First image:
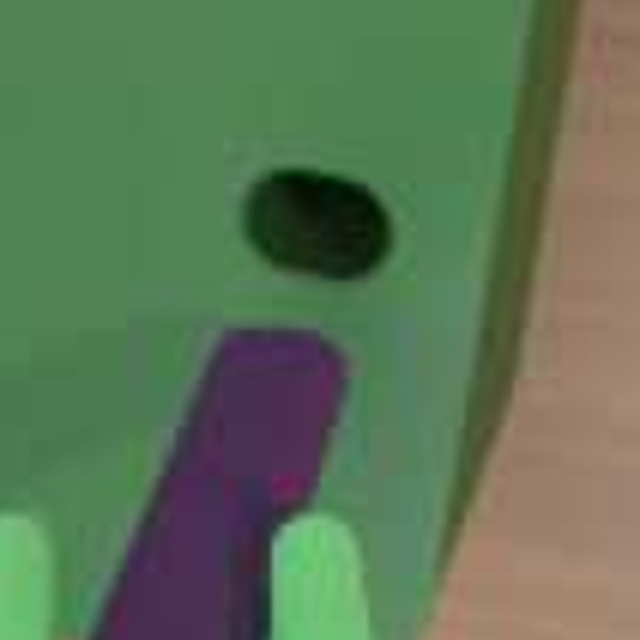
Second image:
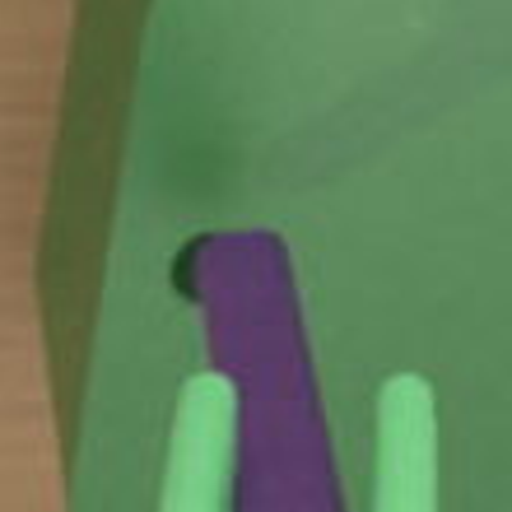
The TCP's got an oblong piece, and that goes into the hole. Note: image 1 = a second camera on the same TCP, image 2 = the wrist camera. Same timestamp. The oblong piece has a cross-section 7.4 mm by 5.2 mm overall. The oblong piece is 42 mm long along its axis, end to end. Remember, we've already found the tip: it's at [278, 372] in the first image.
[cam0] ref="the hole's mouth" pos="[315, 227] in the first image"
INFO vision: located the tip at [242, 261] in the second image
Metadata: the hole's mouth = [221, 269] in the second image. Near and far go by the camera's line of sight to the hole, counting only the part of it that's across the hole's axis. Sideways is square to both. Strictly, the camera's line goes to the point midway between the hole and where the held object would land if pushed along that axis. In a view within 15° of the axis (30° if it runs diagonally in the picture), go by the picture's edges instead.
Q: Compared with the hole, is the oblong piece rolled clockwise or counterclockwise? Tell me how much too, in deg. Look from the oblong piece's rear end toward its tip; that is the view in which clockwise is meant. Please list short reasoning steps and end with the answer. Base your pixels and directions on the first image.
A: Across its tip, its midline runs from [210, 366] to [348, 377]
Matched to the hole, that would run from [210, 358] to [347, 385]
So it's rolled about 7° counterclockwise
=> 7° counterclockwise

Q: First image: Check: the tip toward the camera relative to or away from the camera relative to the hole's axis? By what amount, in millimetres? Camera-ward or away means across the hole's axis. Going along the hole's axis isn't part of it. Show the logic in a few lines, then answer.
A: The first image: tip at [278, 372], hole at [315, 227]
The second image: tip at [242, 261], hole at [221, 269]
Let g be the gap along the axis, d the offset away from the first image's camera, and s the offset to the right in the first image
s ≈ 2.3 mm
In the first image it looks 7.3 mm out along the axis: 0.38 g + 0.92 d - 0.02 s = 7.3
In the second image it looks 0.1 mm out along the axis: 0.55 g - 0.59 d - 0.59 s = 0.1
Solving: g = 7.8 mm, d = 4.8 mm
=> 4.8 mm away

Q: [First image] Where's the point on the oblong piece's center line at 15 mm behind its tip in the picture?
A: [232, 496]

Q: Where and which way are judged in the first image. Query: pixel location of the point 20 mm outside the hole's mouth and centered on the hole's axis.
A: [230, 364]

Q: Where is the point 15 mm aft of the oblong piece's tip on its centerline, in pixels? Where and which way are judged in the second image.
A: [264, 381]

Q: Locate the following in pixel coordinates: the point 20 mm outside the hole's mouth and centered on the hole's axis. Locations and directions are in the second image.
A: [266, 429]

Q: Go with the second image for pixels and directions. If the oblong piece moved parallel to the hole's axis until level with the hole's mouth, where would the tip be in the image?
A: [225, 206]

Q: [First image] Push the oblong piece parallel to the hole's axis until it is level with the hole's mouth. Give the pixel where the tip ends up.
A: [309, 319]

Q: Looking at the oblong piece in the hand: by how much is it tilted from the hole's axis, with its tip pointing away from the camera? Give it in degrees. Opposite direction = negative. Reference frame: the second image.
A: 2

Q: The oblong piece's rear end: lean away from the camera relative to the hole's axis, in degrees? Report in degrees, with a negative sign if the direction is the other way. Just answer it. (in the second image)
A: -2
